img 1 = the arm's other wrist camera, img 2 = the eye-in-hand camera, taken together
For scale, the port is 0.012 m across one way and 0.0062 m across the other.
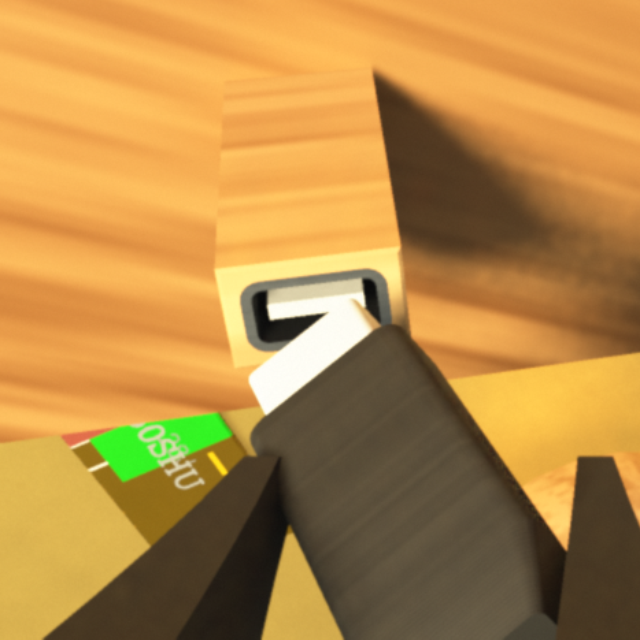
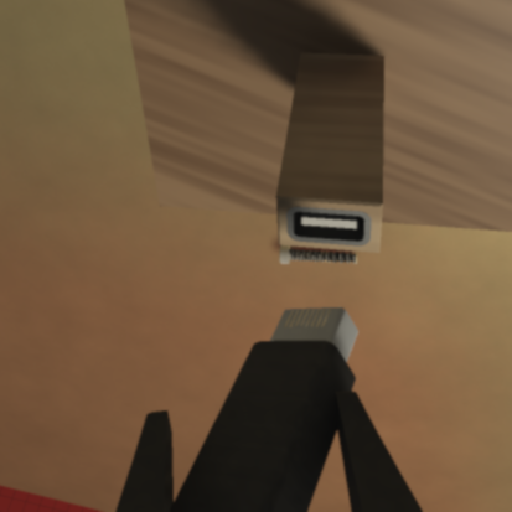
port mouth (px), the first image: (317, 310)
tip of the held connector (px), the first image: (317, 354)
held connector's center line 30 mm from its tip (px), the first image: (444, 571)
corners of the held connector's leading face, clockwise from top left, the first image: (244, 377), (351, 293), (387, 331), (283, 413)
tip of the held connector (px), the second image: (321, 320)
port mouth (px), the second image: (328, 226)
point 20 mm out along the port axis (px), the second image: (319, 325)
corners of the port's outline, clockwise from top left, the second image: (292, 210), (365, 216), (363, 241), (293, 236)
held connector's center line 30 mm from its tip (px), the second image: (241, 502)
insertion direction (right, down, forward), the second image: [0.16, -0.57, 0.81]
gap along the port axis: 15.0 mm
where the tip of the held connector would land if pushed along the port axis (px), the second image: (327, 247)
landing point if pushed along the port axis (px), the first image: (311, 265)
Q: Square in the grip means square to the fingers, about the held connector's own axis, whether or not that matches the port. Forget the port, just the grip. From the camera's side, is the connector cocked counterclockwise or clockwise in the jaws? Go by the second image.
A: counterclockwise
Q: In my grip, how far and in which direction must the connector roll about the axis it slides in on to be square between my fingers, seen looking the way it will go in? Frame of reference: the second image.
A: 28° clockwise
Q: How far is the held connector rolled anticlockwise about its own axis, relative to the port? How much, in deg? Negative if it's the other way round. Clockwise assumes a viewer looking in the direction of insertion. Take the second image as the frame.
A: 28
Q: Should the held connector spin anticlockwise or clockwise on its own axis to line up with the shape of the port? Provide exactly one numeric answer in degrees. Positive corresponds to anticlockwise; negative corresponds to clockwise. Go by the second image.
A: -28
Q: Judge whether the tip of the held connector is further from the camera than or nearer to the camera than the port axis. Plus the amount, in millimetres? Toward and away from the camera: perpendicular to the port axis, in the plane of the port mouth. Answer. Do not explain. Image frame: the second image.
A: further, 5.3 mm
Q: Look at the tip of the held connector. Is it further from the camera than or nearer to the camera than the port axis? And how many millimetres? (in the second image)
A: further, 5.3 mm
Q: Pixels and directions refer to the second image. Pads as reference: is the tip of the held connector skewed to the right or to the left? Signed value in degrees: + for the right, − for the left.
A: 29
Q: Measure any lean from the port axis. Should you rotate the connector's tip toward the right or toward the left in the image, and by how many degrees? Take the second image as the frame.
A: Toward the left, 15°
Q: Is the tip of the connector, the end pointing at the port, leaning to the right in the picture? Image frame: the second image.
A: Yes
